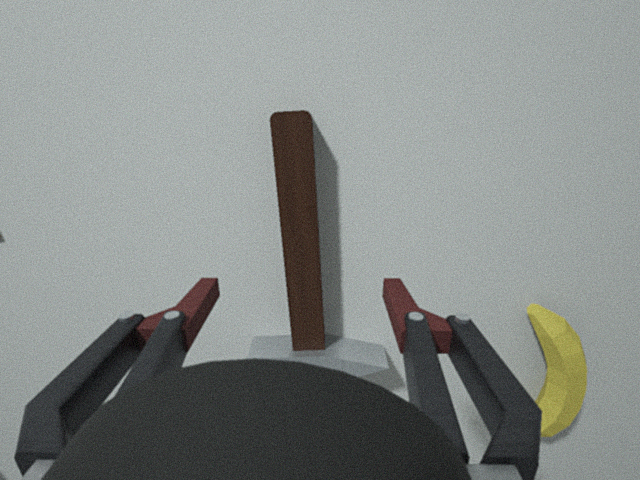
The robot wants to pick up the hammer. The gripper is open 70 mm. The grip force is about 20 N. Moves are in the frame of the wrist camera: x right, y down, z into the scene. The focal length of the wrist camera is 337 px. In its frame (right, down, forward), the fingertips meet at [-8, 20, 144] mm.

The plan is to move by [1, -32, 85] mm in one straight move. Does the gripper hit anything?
No

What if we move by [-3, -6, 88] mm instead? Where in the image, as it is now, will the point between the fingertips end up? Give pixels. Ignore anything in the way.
[303, 260]

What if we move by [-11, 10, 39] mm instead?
[283, 295]

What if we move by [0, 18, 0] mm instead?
[300, 329]

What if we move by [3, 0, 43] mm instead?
[310, 276]

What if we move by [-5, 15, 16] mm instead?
[292, 313]

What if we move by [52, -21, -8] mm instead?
[428, 238]

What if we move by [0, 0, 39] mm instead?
[304, 277]

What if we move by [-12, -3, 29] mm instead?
[280, 274]
